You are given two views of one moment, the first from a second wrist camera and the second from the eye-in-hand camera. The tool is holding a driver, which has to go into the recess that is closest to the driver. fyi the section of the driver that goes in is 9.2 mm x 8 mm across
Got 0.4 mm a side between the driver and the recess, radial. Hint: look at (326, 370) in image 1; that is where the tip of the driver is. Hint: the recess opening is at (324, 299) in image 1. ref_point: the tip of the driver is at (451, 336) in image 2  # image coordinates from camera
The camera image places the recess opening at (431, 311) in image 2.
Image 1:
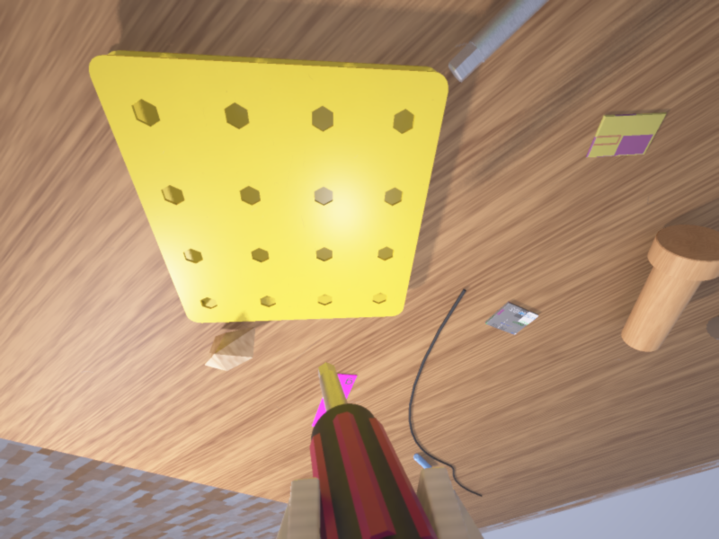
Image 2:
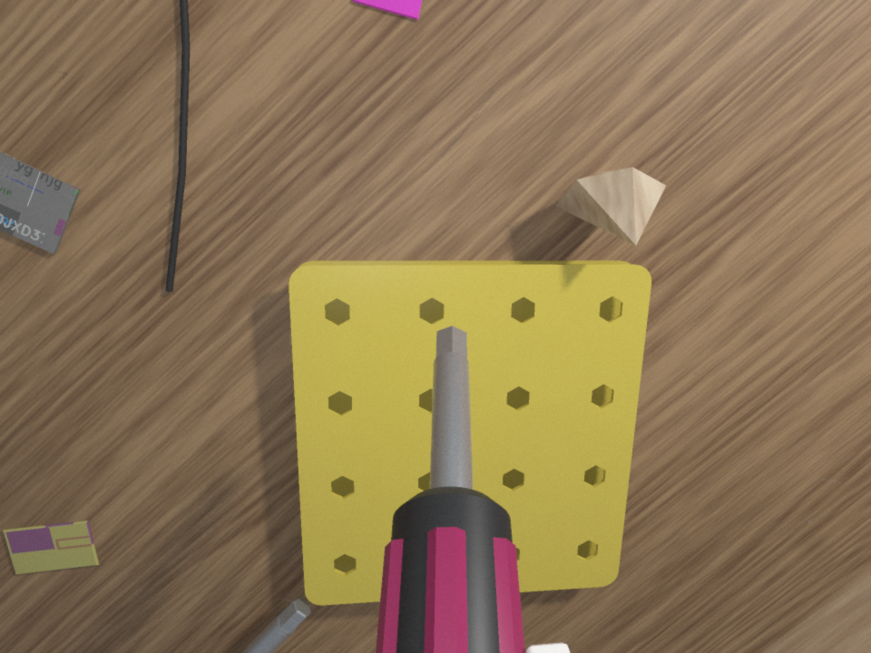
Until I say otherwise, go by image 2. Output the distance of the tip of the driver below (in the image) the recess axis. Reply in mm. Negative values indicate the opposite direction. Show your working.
Leading end at (451, 336), recess at (431, 311)
Gap along the axis ≈ 46.3 mm
Pushed straight in, it lands at (432, 302)
Its miss has a component of 8.7 px up in the image
Scale that way ≈ 2.75 px/mm
Offset = 8.7 / 2.75 = 3.2 mm
Answer: -3.2
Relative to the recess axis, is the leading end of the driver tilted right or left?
right
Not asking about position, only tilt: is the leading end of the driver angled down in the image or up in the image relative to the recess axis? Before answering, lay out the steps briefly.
Leading end at (451, 336)
50 mm back along its center line: (451, 512)
If it were straight, that would be at (491, 407)
The difference has a component of 122.1 px down in the image
At about 4.72 px/mm, that's 122.1 / 4.72 = 25.9 mm
Its back end leans asin(25.9 / 50) = 31° that way, so its leading end points up in the image
Answer: up
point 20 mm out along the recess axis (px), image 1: (325, 325)
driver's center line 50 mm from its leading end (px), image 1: (344, 431)
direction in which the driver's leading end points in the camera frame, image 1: [-0.22, -0.14, 0.96]
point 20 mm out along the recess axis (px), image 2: (438, 324)
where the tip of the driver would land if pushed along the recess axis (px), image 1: (324, 303)
